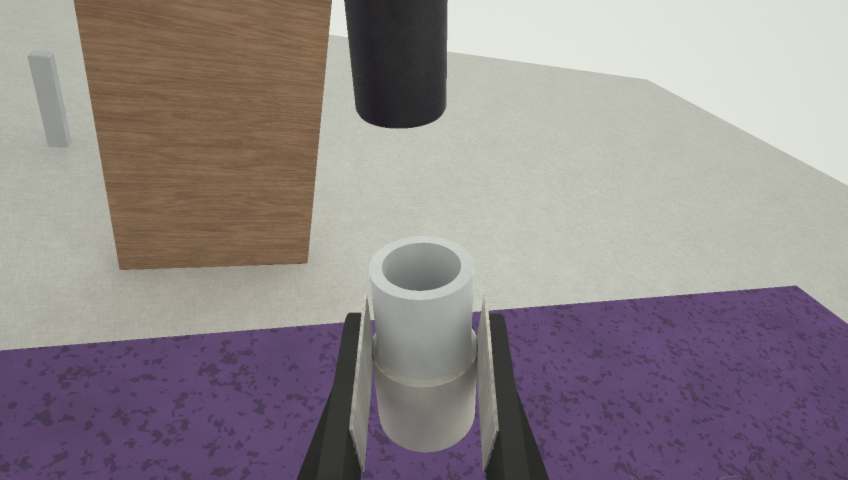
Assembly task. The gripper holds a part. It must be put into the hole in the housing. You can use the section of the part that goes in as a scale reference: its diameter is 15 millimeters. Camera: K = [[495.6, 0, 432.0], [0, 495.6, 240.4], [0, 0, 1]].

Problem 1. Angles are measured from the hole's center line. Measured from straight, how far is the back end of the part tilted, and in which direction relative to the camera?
4°, toward the camera
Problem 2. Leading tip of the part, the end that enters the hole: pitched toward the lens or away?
Away
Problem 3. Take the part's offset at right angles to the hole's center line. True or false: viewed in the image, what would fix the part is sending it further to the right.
True
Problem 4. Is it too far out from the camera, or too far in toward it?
Too far out from the camera, 4 mm.
